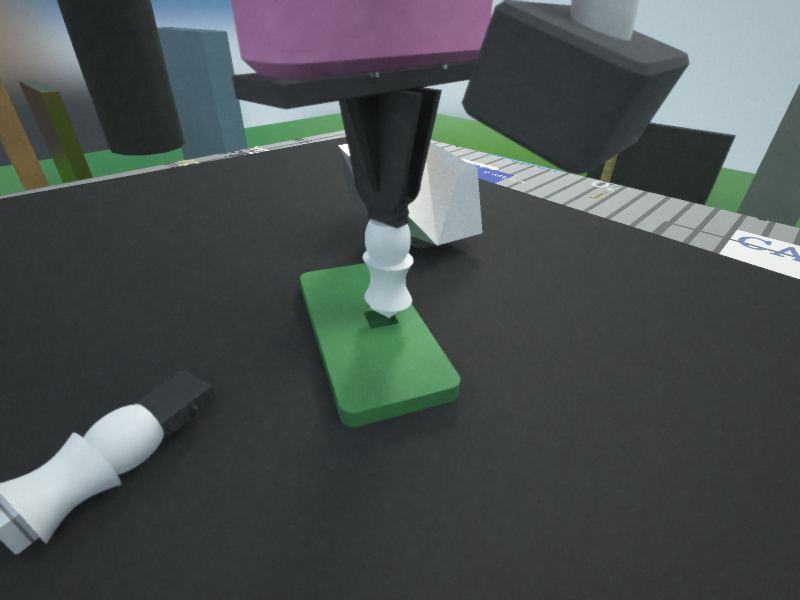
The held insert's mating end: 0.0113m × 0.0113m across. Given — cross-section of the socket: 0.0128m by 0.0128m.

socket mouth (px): (380, 317)
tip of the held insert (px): (388, 307)
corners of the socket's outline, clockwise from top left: (363, 312), (389, 307), (398, 323), (371, 328)
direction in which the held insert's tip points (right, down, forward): [-0.01, 0.83, 0.56]
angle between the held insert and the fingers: 0°
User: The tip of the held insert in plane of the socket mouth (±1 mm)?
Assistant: no
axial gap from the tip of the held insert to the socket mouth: 4.7 mm
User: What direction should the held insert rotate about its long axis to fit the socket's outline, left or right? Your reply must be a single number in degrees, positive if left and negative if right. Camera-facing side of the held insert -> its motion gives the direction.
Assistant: 30
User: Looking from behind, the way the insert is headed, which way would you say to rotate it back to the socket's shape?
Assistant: Clockwise.
